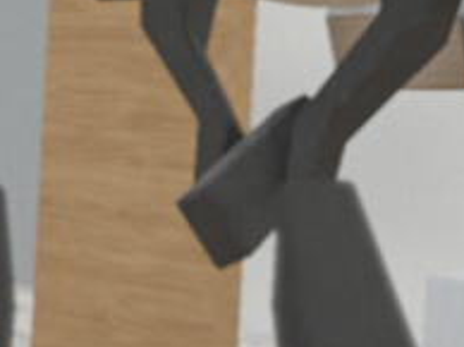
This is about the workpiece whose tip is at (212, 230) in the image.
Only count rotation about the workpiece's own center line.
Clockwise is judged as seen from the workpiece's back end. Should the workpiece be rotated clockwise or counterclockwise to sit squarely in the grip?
counterclockwise

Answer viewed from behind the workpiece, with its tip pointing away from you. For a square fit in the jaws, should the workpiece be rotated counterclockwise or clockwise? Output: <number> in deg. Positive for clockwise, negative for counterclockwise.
-26

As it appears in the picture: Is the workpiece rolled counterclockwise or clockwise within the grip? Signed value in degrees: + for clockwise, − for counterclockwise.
-26

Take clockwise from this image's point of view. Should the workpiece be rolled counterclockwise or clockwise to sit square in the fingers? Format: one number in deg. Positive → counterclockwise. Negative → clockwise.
-26
